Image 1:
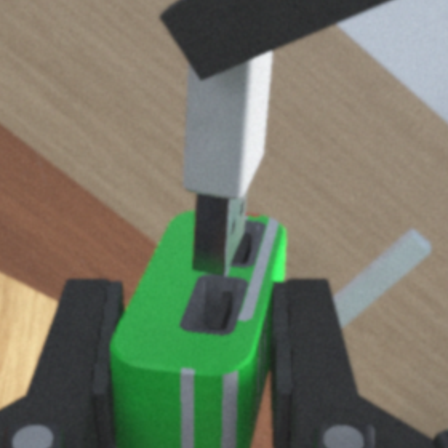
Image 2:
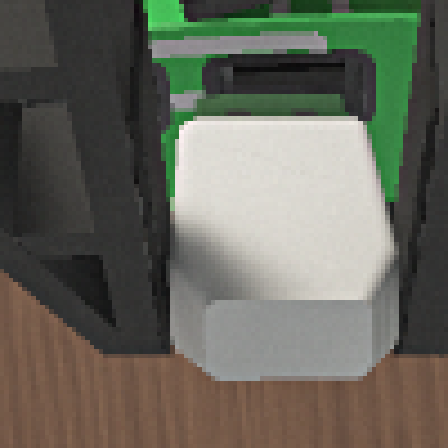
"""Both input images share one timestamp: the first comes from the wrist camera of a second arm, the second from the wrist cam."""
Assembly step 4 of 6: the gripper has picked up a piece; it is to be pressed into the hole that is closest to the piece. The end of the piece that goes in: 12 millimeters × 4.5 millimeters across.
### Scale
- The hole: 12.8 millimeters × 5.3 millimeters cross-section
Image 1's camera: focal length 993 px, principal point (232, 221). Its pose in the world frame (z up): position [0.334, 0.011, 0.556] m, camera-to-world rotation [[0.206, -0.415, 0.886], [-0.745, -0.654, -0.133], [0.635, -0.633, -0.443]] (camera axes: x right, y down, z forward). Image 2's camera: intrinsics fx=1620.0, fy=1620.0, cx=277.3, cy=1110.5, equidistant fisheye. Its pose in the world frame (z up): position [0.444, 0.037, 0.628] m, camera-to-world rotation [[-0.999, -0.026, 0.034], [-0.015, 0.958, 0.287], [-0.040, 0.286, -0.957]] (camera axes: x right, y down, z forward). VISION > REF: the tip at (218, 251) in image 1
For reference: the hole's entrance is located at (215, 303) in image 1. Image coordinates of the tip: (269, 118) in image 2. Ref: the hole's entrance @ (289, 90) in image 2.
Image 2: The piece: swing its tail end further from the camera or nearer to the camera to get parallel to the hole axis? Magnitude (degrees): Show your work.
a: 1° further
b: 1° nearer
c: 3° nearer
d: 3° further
Tip at (269, 118)
30 mm back along its center line: (280, 244)
If it were straight, that would be at (267, 264)
The difference has a component of 19.5 px nearer to the camera
At about 12.85 px/mm, that's 19.5 / 12.85 = 1.5 mm
Its tail end leans asin(1.5 / 30) = 3° that way, so its tip points further from the camera
Answer: d

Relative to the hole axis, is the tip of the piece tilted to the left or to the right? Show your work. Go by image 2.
Tip at (269, 118)
30 mm back along its center line: (280, 244)
If it were straight, that would be at (267, 264)
The difference has a component of 13.0 px to the right
At about 14.86 px/mm, that's 13.0 / 14.86 = 0.9 mm
Its tail end leans asin(0.9 / 30) = 2° that way, so its tip points to the left
Answer: Left

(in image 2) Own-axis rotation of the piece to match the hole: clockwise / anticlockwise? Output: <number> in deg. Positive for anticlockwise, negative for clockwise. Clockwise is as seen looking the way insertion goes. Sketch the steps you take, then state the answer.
Across its tip, its midline runs from (196, 119) to (342, 117)
Matched to the hole, that would run from (196, 122) to (342, 114)
So it's rolled about 3° clockwise
Answer: 3

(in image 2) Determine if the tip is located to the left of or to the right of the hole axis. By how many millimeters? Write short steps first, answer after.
Tip at (269, 118), hole at (289, 90)
Gap along the axis ≈ 7.3 mm
Pushed straight in, it lands at (269, 90)
Its miss has a component of 20.1 px to the left
Scale that way ≈ 11.62 px/mm
Offset = 20.1 / 11.62 = 1.7 mm
Answer: 1.7 mm left

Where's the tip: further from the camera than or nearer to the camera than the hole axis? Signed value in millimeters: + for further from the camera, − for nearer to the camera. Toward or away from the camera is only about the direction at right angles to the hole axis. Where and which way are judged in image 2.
0.0

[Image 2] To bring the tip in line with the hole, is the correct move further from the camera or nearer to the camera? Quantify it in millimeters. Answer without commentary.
0.0 mm
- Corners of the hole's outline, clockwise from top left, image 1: (205, 278), (241, 281), (225, 331), (186, 326)
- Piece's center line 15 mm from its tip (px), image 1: (225, 151)
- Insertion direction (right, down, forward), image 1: [-0.02, 0.88, 0.47]
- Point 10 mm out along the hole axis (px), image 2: (290, 128)
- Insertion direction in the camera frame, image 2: [0.00, -0.82, 0.57]
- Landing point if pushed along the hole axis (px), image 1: (217, 297)

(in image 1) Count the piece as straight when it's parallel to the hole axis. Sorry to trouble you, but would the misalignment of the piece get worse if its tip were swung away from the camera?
Yes

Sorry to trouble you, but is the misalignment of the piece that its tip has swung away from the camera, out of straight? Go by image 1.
Yes
